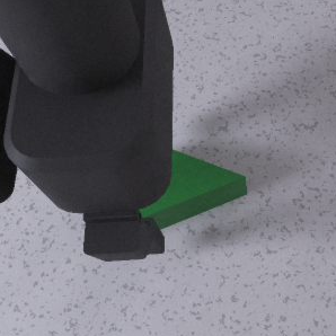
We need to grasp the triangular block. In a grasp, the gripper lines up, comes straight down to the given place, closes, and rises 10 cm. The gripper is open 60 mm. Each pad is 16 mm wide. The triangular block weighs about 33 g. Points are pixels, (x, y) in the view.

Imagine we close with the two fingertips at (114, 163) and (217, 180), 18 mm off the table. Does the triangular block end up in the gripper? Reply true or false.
false
